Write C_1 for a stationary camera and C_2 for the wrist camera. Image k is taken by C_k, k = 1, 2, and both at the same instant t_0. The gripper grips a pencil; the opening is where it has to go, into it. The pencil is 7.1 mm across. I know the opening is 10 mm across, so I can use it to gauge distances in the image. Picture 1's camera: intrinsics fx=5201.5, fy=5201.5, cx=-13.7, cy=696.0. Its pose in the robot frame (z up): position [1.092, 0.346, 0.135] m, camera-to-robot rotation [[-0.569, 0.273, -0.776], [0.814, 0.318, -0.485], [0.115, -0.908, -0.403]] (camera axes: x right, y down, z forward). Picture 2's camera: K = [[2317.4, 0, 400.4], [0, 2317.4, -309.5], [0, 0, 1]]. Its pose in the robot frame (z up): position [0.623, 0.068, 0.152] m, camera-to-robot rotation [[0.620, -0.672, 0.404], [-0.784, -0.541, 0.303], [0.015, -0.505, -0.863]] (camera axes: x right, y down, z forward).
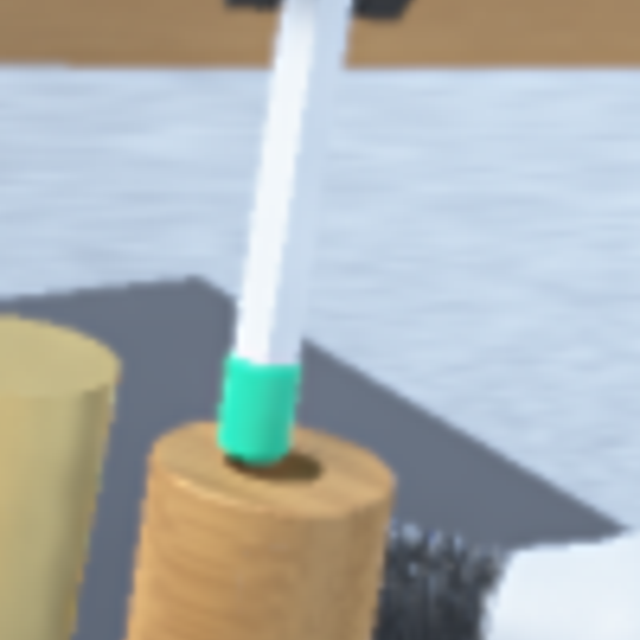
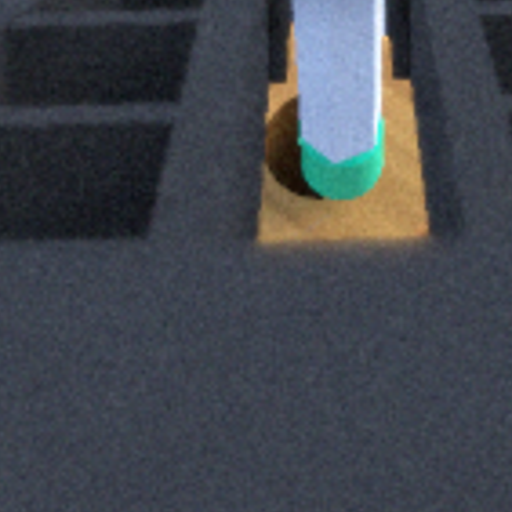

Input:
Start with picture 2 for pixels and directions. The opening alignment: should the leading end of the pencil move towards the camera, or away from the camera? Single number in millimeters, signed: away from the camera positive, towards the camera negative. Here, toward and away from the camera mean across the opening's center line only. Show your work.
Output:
Picture 2: lower end at (342, 164), opening at (319, 144)
Picture 1: lower end at (251, 454), opening at (274, 464)
Let g be the gap along the axis, d the offset away from picture 2's camera, and s the offset to the right in picture 2
s ≈ 2.0 mm
In picture 2 it looks -1.9 mm out along the axis: 0.33 g + 0.94 d - 0.01 s = -1.9
In picture 1 it looks 0.7 mm out along the axis: 0.93 g - 0.35 d - 0.07 s = 0.7
Solving: g = 0.1 mm, d = -2.0 mm
So: 2.0
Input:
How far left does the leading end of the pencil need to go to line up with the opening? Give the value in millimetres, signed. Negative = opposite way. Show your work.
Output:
Lower end at (342, 164), opening at (319, 144)
Gap along the axis ≈ 0.1 mm
Pushed straight in, it lands at (342, 165)
Its miss has a component of 22.1 px right
Scale that way ≈ 11.28 px/mm
Offset = 22.1 / 11.28 = 2.0 mm
So: 2.0
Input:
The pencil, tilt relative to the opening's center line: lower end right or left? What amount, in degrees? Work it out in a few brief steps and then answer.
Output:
Lower end at (342, 164)
30 mm back along its center line: (339, 37)
If it were straight, that would be at (339, 37)
The difference has a component of 0.0 px right
At about 12.94 px/mm, that's 0.0 / 12.94 = 0.0 mm
Its back end leans asin(0.0 / 30) = 0° that way
So: 0°
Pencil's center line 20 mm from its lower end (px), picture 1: (279, 262)
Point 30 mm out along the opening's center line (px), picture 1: (317, 174)
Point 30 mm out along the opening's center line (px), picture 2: (313, 14)
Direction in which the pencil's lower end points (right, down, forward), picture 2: [-0.01, 0.51, 0.86]
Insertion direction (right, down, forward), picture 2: [-0.01, 0.51, 0.86]
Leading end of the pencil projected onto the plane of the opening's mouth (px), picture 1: (251, 455)
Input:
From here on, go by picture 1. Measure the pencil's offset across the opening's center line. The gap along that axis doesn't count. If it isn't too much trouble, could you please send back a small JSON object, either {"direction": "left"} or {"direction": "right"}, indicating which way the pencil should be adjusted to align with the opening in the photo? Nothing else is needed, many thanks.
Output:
{"direction": "right"}
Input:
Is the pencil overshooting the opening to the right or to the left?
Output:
left
